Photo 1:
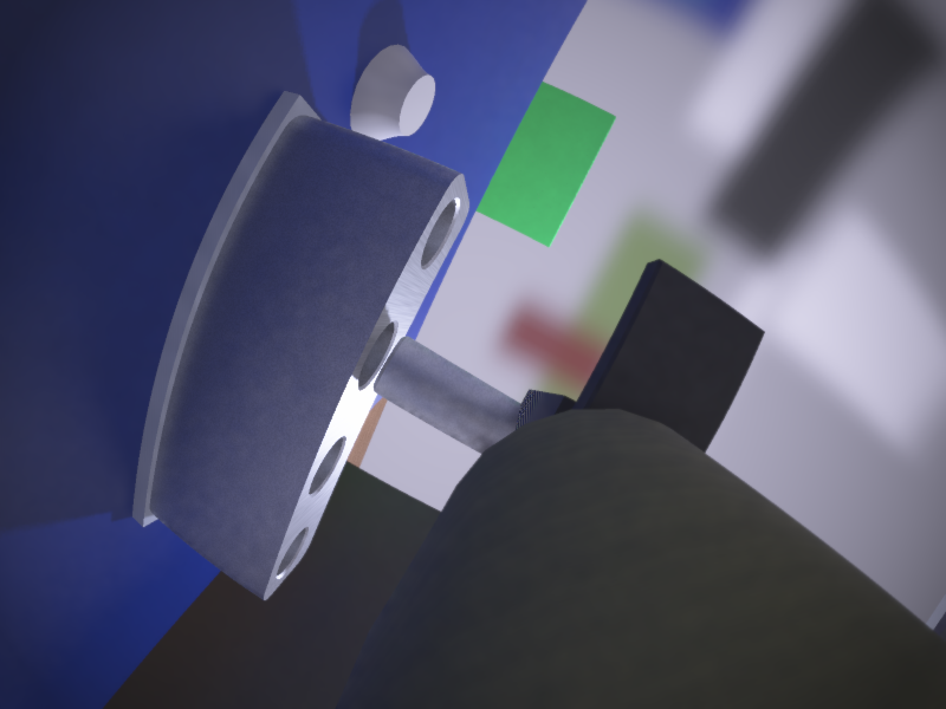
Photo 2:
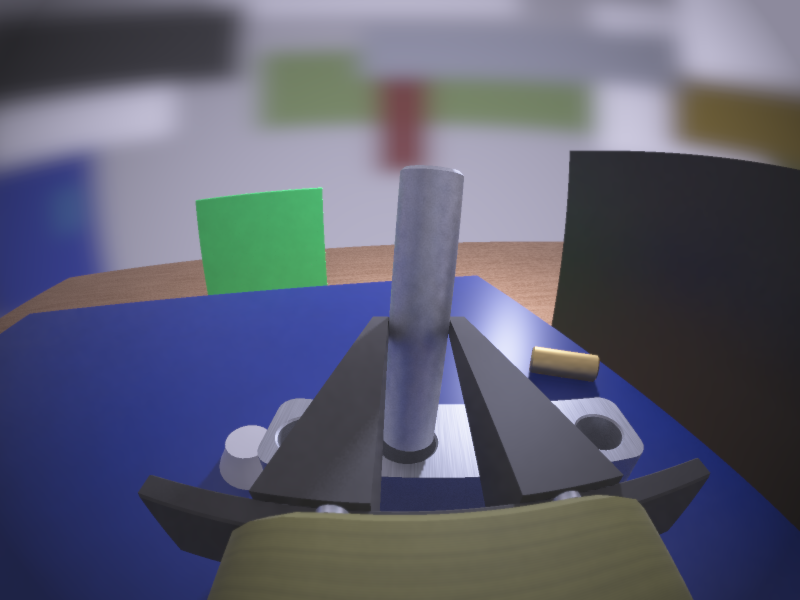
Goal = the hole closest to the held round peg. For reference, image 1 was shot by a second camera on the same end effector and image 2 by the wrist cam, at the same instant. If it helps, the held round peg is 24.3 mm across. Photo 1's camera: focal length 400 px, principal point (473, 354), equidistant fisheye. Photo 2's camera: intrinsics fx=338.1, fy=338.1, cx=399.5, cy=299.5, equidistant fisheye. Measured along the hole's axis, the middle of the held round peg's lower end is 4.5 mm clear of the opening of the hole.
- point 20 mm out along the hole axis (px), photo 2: (407, 410)
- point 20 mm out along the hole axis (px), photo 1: (425, 380)
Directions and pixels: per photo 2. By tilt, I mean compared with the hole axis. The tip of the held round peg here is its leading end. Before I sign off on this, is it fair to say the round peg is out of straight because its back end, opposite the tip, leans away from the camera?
Yes
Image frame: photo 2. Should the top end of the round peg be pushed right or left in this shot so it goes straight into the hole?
Left.
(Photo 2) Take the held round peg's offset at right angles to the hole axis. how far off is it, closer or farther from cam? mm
closer, 1.7 mm
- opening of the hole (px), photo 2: (407, 441)
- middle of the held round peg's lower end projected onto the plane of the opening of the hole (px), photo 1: (377, 356)
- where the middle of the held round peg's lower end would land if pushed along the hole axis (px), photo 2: (407, 443)
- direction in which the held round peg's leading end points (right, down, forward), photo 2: [-0.08, 0.97, 0.24]
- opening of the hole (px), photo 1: (378, 355)
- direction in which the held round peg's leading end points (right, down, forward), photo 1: [-0.85, -0.51, -0.10]
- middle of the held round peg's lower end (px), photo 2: (407, 437)
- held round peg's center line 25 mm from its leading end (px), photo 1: (445, 396)
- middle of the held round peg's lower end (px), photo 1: (387, 361)
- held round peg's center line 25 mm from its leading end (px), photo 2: (412, 392)
